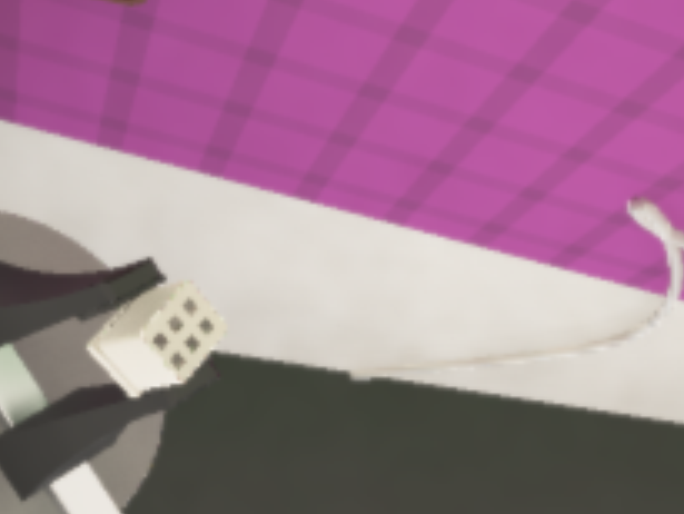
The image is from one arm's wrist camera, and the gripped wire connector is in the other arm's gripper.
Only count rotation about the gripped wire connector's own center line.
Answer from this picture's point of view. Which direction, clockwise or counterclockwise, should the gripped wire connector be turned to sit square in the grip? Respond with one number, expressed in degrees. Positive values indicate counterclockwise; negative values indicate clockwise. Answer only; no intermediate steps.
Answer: -15

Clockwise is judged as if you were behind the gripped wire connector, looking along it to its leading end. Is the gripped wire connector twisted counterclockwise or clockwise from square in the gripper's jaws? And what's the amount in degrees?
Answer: clockwise, 15°

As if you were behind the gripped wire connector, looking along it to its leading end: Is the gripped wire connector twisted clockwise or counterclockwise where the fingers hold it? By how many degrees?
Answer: clockwise, 15°
